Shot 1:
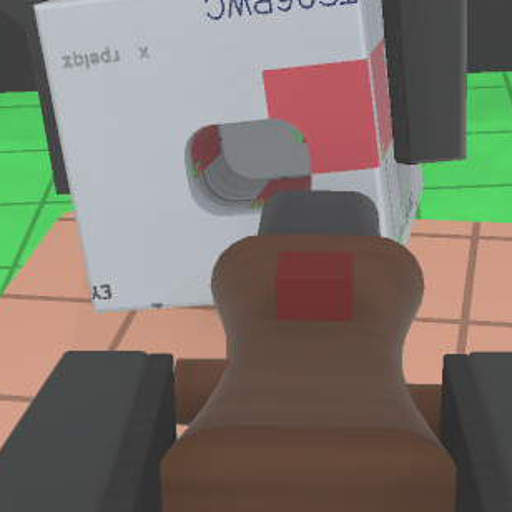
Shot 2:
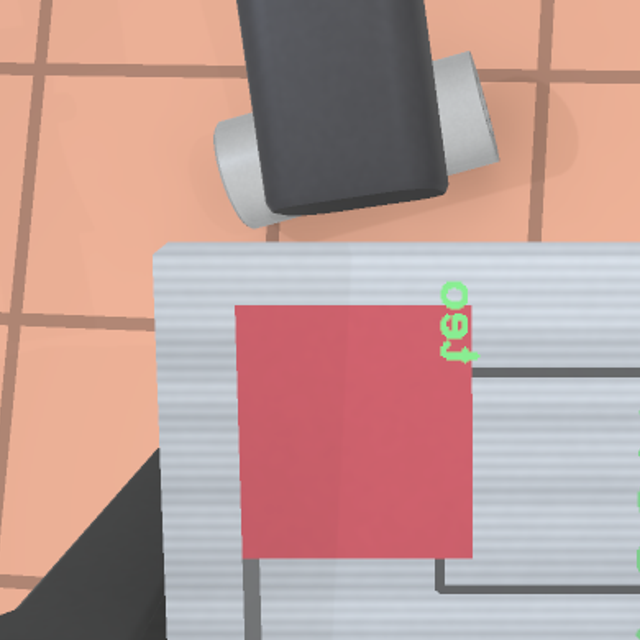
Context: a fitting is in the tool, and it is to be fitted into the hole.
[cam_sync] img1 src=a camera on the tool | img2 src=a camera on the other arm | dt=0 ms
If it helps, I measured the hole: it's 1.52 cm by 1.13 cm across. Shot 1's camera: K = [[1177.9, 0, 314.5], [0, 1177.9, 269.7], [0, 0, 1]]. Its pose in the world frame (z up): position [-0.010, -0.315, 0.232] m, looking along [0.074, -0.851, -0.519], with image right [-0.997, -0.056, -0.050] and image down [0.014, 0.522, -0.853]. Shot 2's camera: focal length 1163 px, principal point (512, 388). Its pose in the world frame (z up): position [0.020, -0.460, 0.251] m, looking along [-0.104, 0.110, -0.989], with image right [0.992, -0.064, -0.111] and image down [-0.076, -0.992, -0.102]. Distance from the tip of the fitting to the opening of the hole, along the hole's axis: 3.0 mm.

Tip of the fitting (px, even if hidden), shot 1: (320, 228)
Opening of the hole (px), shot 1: (247, 168)
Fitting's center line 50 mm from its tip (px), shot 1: (310, 434)
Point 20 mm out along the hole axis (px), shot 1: (207, 213)
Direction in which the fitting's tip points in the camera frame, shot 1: [0.02, -0.35, 0.94]
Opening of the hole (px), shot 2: (462, 241)
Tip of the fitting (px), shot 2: (360, 202)
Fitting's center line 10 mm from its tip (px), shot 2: (342, 73)
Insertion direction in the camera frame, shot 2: [0.00, 0.99, 0.12]
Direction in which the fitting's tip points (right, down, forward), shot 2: [0.13, 0.99, 0.07]
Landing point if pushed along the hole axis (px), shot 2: (360, 241)
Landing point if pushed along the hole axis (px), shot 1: (323, 221)
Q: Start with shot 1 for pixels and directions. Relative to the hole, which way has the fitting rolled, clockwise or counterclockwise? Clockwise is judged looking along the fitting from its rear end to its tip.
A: Clockwise
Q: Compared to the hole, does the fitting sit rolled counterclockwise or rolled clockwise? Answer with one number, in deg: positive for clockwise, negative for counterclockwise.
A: 7.9
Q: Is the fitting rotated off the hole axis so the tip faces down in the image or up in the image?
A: Up
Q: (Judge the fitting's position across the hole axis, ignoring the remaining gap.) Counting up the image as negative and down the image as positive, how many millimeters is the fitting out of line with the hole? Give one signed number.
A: +6 mm
